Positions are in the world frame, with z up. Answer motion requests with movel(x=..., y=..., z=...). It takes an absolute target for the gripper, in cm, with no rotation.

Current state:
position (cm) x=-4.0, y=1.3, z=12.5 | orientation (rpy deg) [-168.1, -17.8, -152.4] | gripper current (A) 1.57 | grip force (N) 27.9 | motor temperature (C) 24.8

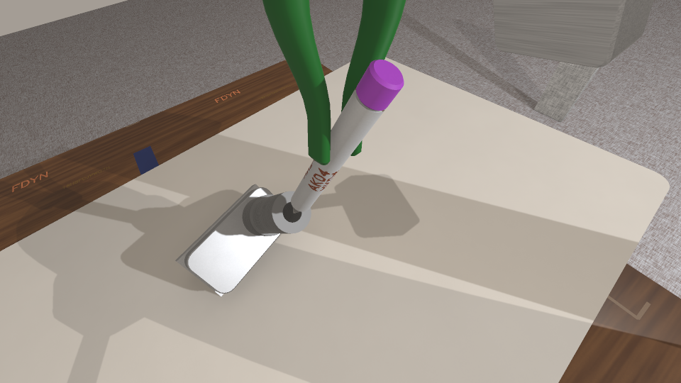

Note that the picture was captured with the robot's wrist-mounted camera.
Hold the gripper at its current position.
movel(x=-4.0, y=1.3, z=12.5)
